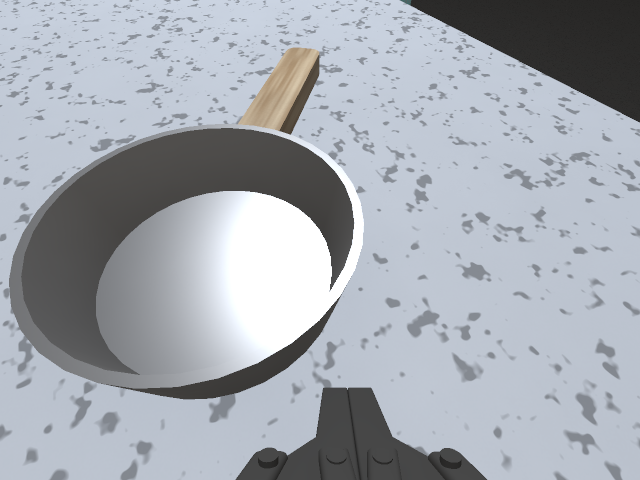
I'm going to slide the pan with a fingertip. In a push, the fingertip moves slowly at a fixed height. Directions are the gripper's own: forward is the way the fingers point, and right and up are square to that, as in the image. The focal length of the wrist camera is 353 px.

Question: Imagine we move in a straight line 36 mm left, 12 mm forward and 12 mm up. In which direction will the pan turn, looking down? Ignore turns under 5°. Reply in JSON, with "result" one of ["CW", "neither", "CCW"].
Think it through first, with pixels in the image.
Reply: The push goes from (347, 402) to (240, 349).
In the image, it goes mostly left.
The center of mass is at (221, 240).
The push's line passes below the center of mass.
Pushing left, below the center of mass, turns it clockwise.
Answer: {"result": "CW"}

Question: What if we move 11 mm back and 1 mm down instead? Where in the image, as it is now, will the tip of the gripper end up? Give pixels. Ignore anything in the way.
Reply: (350, 426)

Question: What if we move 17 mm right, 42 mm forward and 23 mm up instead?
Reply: (379, 294)

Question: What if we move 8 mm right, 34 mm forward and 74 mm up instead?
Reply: (364, 172)

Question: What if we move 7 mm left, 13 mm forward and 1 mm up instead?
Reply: (325, 378)
